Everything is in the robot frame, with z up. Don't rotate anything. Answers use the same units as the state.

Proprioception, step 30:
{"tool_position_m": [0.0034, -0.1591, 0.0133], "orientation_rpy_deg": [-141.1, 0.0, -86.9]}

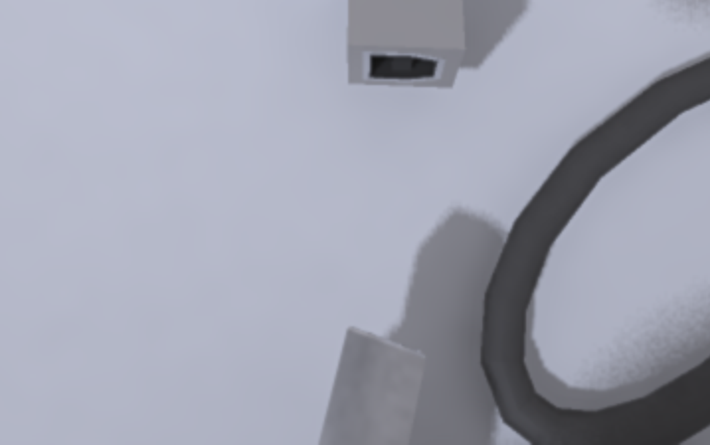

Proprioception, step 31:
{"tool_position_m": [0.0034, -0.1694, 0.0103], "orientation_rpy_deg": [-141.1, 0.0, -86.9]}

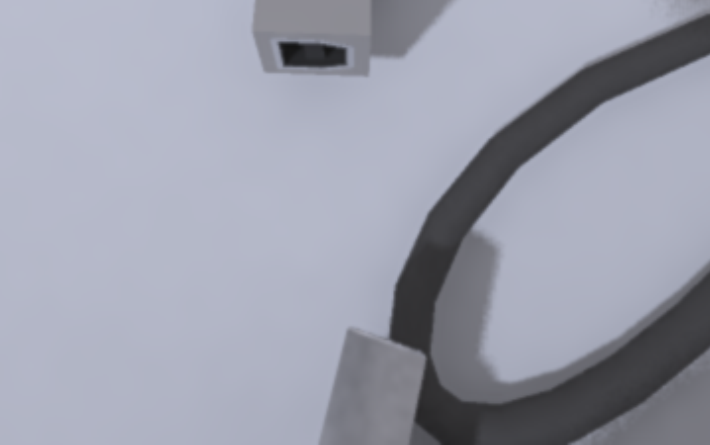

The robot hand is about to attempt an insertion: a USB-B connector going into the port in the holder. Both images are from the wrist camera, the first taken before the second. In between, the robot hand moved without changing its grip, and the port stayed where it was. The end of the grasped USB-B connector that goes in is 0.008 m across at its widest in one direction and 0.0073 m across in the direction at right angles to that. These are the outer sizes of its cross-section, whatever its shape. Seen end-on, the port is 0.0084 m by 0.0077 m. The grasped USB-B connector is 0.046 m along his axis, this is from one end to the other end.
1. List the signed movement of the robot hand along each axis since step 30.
[0.0000, -0.0103, -0.0030]
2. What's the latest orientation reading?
[-141.1, 0.0, -86.9]
